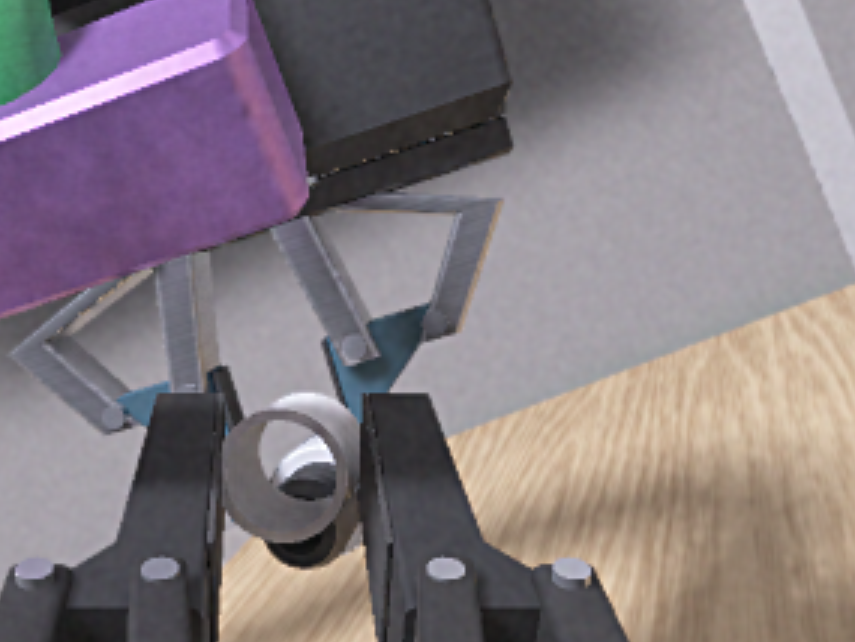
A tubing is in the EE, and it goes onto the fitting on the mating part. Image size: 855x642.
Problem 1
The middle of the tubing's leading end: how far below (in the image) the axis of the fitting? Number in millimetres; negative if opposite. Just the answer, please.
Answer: -14.1

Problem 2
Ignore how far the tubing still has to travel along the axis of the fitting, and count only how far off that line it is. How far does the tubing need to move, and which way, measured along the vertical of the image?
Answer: 14.1 mm toward the bottom

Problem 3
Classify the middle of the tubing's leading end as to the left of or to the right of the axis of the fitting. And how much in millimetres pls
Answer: Right, 1.5 mm
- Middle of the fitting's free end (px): [299, 531]
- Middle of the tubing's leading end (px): [308, 451]
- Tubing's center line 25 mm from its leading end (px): [280, 476]
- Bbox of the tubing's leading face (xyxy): [250, 393, 366, 510]
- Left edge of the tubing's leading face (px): [250, 450]
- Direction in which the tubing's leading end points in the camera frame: [0.20, -0.11, 0.97]
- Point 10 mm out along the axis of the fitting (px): [288, 544]
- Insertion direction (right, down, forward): [0.20, -0.11, 0.97]
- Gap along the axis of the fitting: 0.2 mm
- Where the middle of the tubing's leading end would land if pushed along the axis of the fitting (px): [308, 451]
